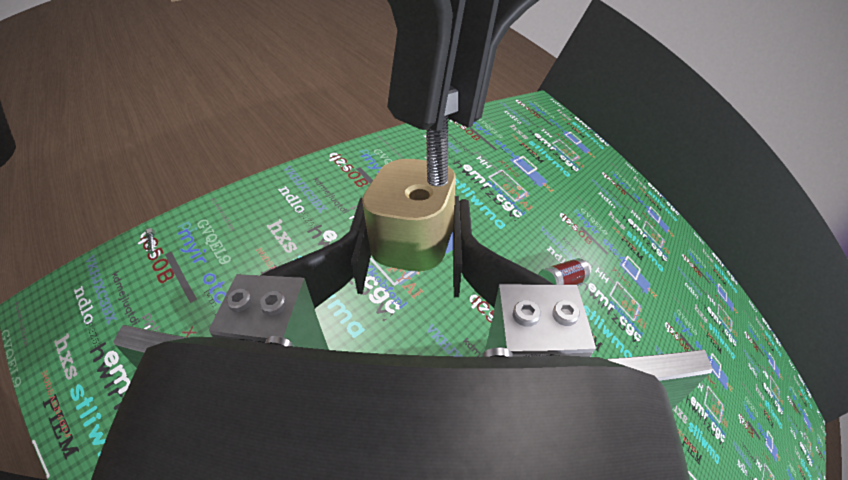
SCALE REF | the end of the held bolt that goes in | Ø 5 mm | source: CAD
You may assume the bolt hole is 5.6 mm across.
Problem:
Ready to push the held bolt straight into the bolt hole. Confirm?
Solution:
No. Swing the held bolt's rear end 4 deg to the near side, pivoting on its tip. Move the held bolt 5 mm left and 7 mm to the far side. Then push it straight in.
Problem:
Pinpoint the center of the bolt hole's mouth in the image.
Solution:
(419, 192)
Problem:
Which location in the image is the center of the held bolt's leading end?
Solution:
(437, 181)
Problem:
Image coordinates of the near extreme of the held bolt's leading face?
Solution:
(437, 186)
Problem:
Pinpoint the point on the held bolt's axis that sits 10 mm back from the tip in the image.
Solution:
(437, 142)
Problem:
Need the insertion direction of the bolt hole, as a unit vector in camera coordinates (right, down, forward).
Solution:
[0.02, 0.72, 0.70]
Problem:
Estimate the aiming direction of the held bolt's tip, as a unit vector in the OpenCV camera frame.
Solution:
[0.03, 0.76, 0.65]
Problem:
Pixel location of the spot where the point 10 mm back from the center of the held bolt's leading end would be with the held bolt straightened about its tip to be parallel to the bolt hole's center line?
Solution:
(437, 144)
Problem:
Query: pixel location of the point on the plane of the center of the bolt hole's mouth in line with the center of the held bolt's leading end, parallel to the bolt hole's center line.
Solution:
(437, 207)
